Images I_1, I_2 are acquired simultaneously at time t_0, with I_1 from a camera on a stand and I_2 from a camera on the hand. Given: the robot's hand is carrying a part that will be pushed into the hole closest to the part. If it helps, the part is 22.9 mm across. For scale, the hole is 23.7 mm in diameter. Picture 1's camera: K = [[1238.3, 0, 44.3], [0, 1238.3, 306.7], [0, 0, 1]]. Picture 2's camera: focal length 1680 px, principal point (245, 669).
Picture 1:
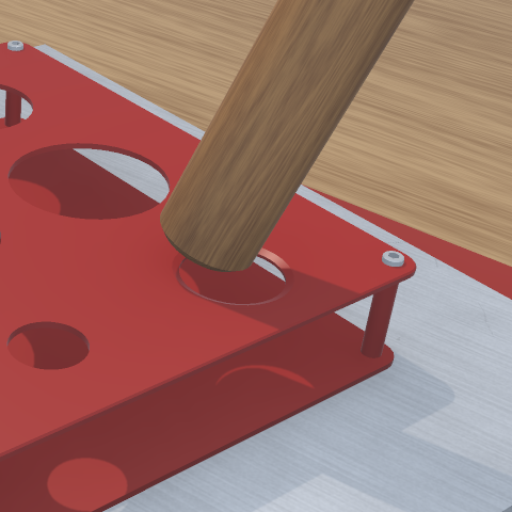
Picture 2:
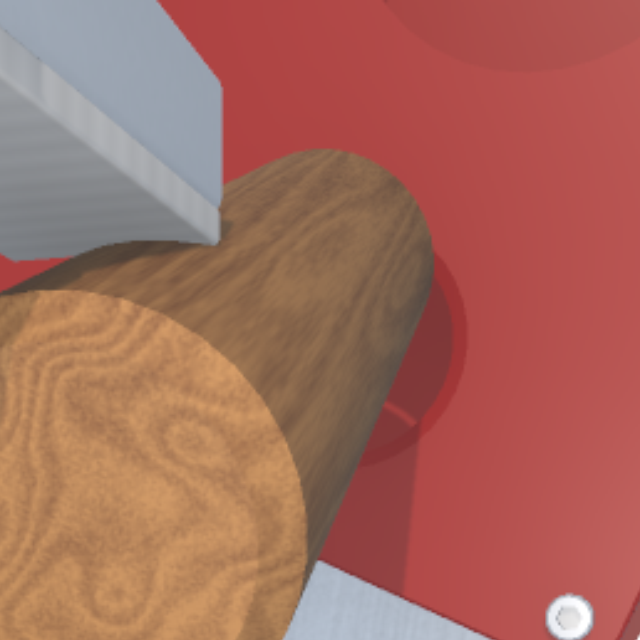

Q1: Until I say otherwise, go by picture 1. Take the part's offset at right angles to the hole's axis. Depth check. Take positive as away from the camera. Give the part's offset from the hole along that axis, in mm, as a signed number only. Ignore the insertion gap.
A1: +2
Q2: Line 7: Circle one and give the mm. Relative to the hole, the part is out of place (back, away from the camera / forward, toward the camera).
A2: Back, away from the camera, 2 mm
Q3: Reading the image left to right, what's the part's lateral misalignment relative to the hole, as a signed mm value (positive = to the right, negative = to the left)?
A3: -7 mm
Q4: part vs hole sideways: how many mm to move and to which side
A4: 7 mm, right
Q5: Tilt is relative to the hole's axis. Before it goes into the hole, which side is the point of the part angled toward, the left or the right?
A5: It's angled toward the left.
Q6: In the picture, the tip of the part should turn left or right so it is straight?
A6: right
